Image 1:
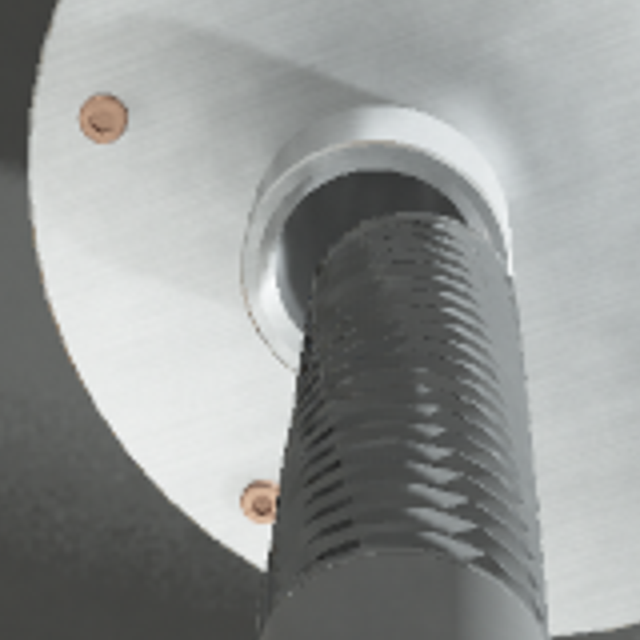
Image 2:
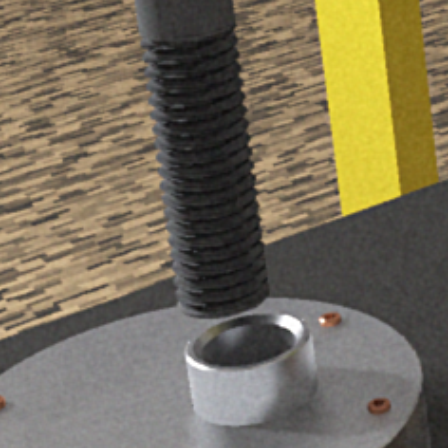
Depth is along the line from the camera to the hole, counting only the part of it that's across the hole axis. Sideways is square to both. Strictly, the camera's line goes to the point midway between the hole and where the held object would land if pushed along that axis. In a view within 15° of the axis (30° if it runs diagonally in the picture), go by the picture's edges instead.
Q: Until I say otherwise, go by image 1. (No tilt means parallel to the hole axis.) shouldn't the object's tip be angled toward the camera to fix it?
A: no

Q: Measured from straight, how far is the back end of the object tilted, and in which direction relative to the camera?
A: 3°, away from the camera

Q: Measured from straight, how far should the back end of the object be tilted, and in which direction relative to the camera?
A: 3°, toward the camera

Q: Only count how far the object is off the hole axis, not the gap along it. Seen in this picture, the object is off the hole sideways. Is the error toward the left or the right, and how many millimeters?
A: Toward the right, 3.8 mm

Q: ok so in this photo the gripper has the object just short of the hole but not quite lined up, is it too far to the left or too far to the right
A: too far to the right

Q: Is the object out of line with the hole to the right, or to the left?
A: right
